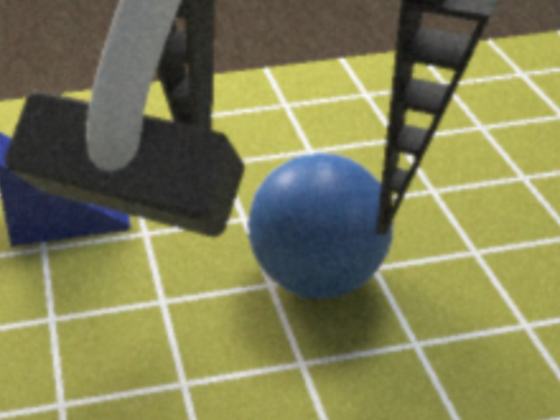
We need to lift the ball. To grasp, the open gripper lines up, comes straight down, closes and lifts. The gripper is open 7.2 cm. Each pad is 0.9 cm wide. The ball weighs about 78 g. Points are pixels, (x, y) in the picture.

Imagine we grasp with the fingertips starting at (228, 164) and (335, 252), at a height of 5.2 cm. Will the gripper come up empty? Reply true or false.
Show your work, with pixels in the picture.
Way in: clear.
The fingers overlap it by 0.4 cm from their tips.
They meet a corner or a slope.
That's too steep for friction to hold.
Answer: true
